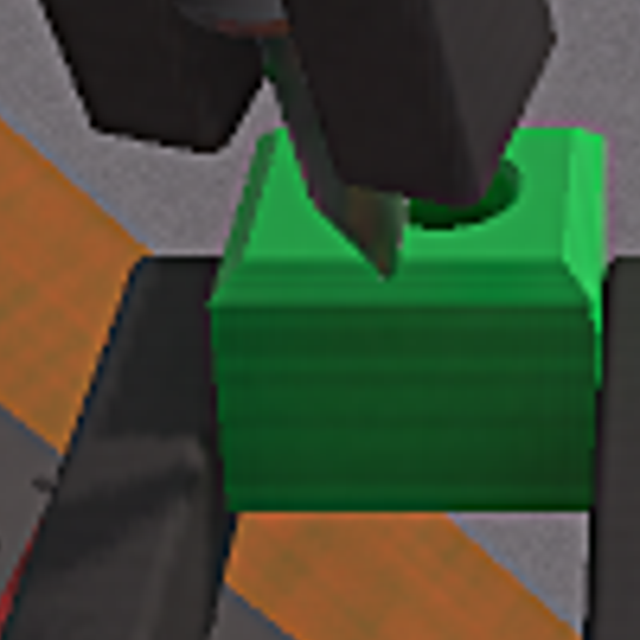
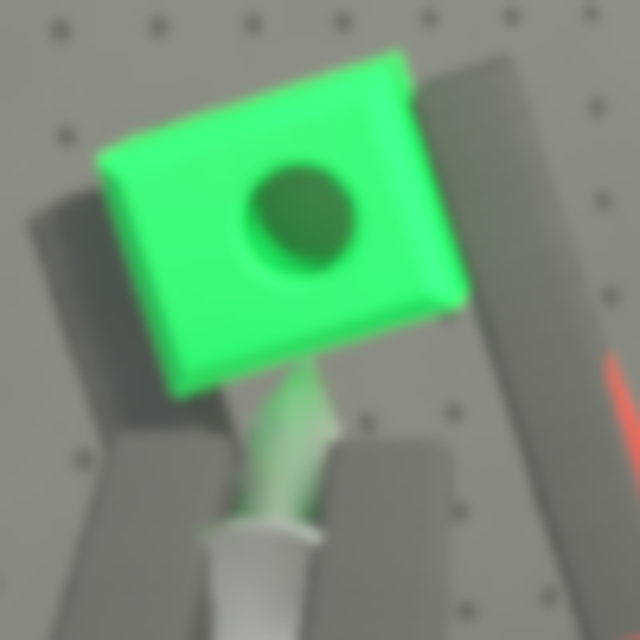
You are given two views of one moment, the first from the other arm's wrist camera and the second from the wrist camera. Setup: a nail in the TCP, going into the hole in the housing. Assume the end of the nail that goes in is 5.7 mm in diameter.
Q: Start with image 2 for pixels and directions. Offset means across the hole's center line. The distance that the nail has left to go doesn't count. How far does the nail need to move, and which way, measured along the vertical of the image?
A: 9.5 mm toward the top
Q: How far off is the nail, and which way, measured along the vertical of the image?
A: 9.5 mm toward the bottom
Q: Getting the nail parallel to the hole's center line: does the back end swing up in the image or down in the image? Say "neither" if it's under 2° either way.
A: up
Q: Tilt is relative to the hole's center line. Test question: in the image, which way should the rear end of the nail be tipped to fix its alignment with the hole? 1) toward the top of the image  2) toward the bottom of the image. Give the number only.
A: 1
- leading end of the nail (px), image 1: (389, 272)
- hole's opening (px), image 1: (445, 186)
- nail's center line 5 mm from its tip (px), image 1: (372, 217)
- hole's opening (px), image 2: (296, 224)
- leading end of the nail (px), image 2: (307, 362)
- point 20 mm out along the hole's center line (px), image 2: (257, 270)
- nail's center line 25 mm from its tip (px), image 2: (267, 586)
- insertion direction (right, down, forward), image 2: [0.04, -0.06, 1.00]
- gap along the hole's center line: 0.3 mm
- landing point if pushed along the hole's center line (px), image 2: (308, 361)
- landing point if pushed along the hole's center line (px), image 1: (389, 277)
